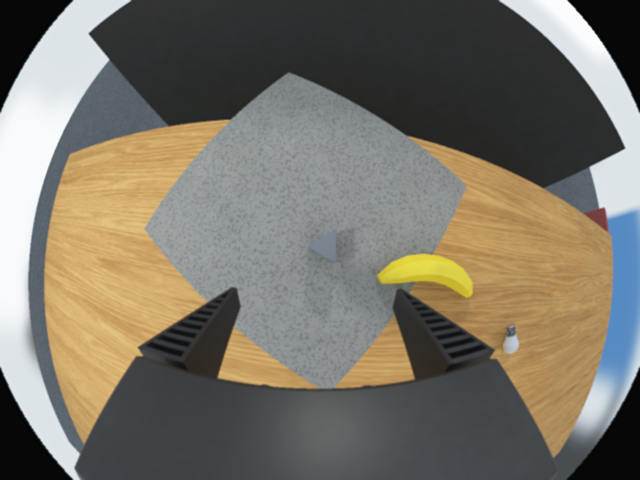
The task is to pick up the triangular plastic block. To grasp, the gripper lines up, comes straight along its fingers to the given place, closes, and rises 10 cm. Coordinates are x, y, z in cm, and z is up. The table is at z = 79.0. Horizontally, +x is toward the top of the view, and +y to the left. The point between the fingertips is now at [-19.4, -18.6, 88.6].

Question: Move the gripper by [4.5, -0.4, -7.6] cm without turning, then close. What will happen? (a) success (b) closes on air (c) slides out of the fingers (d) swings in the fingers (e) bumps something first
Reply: a

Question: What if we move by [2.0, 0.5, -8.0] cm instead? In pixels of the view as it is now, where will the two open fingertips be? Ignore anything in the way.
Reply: [261, 269] and [363, 271]

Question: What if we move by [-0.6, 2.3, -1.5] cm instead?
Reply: [219, 300] and [358, 305]

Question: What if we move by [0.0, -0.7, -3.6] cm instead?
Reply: [261, 293] and [387, 293]
